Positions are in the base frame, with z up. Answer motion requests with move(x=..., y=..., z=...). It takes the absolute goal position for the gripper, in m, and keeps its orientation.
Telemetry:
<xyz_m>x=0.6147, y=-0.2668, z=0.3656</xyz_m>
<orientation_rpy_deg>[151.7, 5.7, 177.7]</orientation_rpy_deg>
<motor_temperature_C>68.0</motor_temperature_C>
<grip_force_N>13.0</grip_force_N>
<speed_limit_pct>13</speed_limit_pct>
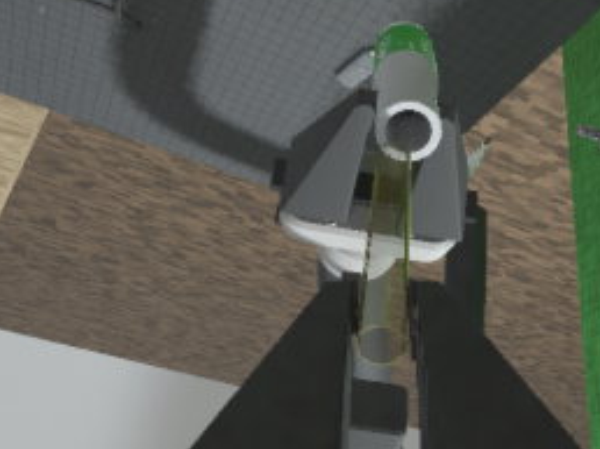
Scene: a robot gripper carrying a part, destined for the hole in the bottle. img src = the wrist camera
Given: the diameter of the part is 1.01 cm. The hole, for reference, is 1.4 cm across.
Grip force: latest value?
13.0 N
